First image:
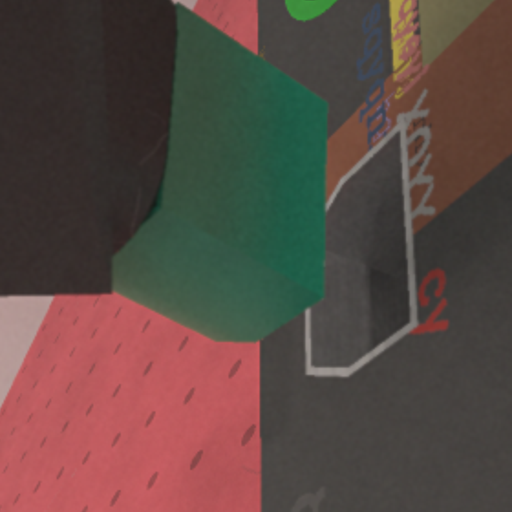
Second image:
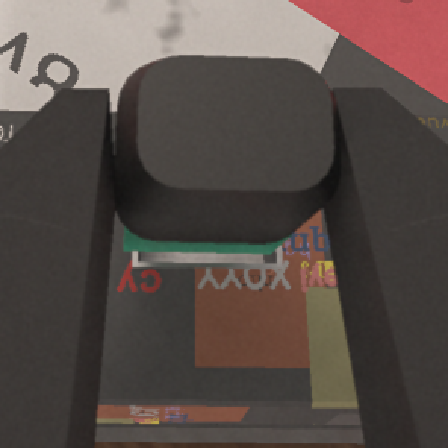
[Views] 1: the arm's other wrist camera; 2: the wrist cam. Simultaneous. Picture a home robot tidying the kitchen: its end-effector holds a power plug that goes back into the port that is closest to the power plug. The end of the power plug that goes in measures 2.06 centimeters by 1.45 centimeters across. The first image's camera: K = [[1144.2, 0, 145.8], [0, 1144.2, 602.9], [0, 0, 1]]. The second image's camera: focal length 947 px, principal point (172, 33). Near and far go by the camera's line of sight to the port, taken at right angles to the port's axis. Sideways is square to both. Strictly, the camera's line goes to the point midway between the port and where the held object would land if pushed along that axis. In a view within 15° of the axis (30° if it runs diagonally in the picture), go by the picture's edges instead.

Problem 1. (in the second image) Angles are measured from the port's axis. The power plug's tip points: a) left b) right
a
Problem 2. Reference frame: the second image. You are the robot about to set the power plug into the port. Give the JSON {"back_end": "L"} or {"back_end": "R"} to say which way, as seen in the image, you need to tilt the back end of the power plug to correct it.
{"back_end": "L"}
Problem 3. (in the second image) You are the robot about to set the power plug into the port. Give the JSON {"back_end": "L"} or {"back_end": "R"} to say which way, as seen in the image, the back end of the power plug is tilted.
{"back_end": "R"}
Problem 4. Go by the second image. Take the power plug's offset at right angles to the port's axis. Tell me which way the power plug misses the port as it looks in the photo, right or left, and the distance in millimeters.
Left, 1.7 millimeters
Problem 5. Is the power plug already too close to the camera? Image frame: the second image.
Yes
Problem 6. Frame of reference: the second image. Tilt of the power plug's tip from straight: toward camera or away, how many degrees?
Away, 7°
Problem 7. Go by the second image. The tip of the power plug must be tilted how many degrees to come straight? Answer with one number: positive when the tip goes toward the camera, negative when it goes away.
+7°
